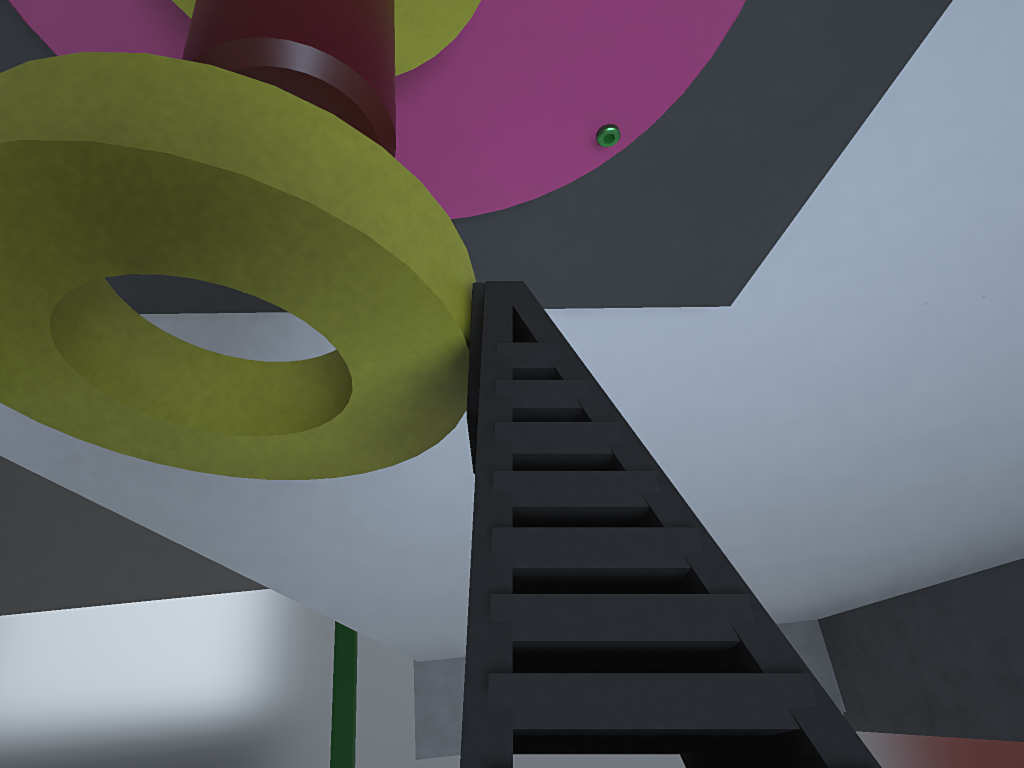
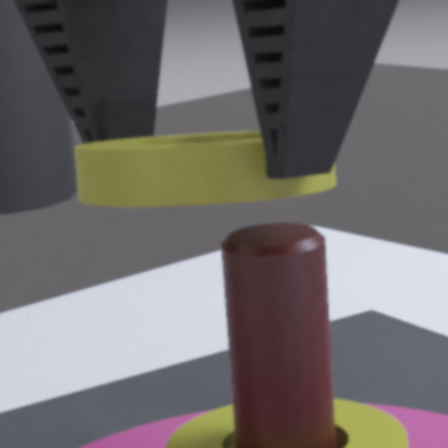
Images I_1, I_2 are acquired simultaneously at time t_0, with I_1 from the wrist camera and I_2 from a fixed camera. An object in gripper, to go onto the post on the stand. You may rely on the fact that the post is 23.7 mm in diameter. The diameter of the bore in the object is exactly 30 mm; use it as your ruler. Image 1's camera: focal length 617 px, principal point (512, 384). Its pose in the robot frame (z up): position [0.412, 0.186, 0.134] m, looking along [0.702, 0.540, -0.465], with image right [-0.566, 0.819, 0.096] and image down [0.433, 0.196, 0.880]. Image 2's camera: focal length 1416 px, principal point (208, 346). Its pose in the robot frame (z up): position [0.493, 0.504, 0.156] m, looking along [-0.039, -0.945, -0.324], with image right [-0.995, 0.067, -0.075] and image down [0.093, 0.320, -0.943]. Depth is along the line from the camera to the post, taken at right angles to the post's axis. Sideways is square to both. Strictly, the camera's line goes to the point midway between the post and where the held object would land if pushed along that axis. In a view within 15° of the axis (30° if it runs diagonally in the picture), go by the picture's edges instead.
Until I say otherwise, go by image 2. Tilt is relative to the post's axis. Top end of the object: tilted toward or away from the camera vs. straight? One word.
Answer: away
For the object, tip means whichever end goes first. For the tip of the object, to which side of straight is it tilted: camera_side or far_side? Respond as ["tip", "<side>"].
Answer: ["tip", "camera_side"]
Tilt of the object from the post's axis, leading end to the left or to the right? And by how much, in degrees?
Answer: left, 0.9°
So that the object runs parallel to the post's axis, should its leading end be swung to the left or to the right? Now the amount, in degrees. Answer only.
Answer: right, 0.9°
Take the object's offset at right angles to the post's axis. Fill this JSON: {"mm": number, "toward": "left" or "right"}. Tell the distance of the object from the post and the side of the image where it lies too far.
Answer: {"mm": 13.9, "toward": "left"}
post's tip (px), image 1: (289, 148)
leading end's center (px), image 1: (238, 288)
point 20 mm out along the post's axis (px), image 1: (274, 293)
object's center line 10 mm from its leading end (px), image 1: (216, 356)
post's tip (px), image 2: (272, 234)
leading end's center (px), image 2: (207, 192)
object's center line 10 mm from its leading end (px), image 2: (204, 147)
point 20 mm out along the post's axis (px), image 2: (267, 145)
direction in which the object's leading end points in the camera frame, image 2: [0.06, 0.98, 0.19]
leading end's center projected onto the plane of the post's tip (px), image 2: (210, 238)
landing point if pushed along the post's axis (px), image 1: (247, 222)
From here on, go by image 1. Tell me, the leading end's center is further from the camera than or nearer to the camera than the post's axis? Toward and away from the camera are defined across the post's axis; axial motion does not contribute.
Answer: further
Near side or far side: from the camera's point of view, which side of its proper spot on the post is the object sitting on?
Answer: Far side
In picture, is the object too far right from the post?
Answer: No
